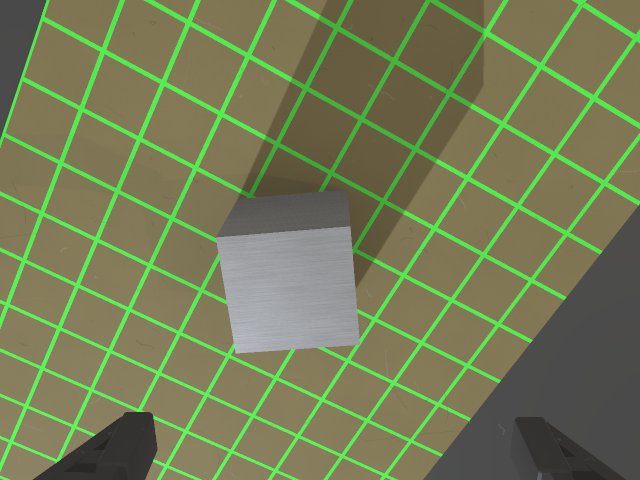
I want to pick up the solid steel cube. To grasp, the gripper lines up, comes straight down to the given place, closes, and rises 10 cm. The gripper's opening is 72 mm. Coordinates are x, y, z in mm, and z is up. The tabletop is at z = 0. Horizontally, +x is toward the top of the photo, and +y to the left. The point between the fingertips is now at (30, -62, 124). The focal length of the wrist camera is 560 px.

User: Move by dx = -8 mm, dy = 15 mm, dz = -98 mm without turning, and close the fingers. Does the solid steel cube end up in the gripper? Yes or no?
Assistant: Yes

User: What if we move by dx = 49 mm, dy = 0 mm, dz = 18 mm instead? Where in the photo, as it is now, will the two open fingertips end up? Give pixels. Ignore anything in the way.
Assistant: (84, 236) and (589, 238)

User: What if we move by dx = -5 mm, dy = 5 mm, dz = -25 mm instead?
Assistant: (168, 379) and (457, 382)
